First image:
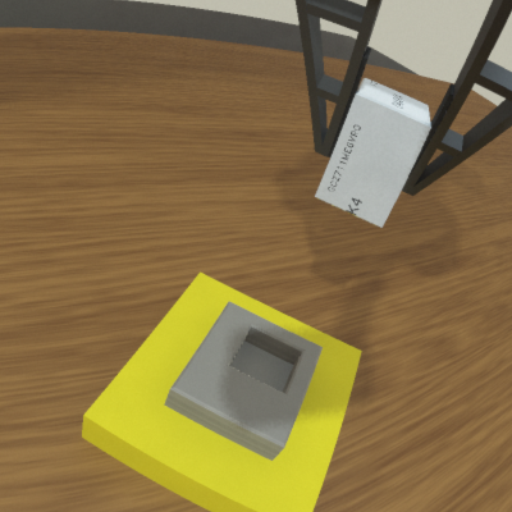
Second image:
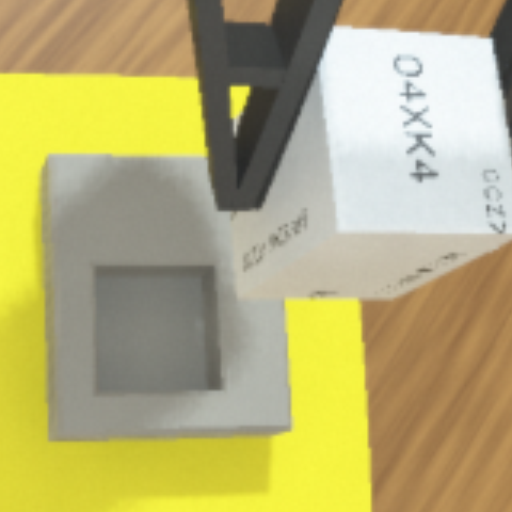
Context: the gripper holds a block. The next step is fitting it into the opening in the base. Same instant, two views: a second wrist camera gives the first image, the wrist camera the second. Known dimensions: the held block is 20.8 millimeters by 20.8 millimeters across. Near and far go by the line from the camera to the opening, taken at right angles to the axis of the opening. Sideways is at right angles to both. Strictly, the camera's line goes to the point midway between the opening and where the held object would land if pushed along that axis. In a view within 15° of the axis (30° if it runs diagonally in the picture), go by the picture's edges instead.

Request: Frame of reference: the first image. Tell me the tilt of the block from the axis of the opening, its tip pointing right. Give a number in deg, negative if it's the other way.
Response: 0

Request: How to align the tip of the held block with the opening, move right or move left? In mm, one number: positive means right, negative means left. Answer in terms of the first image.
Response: -0.3
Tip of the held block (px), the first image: x=352, y=197
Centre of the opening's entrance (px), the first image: x=268, y=357
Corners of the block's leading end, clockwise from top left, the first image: x=328, y=171, x=384, y=197, x=379, y=227, x=316, y=198
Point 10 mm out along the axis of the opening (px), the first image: x=276, y=342
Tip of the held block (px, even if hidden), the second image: x=307, y=216
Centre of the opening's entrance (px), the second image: x=159, y=327
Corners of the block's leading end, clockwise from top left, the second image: x=226, y=138, x=370, y=142, x=386, y=295, x=239, y=295
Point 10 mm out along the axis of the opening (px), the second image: x=173, y=317
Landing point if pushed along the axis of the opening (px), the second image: x=157, y=328
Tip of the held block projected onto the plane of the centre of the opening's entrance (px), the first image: x=269, y=357
